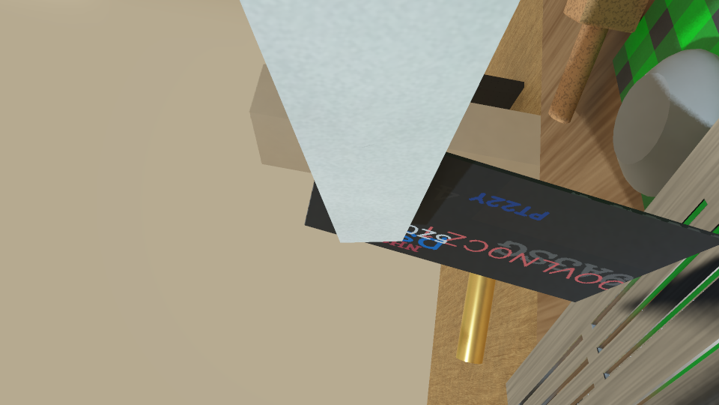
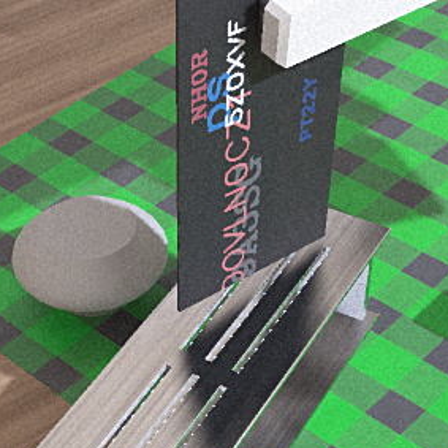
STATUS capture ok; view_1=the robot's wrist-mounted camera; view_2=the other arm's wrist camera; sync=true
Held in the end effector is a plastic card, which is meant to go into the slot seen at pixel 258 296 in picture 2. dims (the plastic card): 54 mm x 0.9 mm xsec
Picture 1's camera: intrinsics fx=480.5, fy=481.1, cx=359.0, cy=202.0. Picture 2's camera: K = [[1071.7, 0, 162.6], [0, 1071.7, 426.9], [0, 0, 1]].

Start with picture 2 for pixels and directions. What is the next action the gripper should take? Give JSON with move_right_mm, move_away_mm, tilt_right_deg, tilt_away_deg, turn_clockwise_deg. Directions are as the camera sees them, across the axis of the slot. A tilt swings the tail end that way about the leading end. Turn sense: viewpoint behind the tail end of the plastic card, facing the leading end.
{"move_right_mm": 1.3, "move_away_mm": -4.9, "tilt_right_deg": -1, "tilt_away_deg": -7, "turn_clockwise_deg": -19}
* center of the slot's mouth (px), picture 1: (649, 298)
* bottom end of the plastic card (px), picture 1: (637, 276)
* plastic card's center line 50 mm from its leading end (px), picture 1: (453, 222)
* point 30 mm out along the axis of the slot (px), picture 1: (535, 277)
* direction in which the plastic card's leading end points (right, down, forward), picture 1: [0.96, 0.28, 0.07]
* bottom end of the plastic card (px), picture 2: (254, 272)
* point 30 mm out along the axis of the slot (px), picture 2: (260, 208)
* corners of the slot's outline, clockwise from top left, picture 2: (299, 238), (304, 240), (212, 359), (207, 357)
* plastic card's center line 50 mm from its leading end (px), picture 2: (263, 101)
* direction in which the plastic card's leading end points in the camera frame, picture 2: [0.02, 0.72, 0.69]
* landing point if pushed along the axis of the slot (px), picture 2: (254, 283)
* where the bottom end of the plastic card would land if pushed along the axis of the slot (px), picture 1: (653, 279)
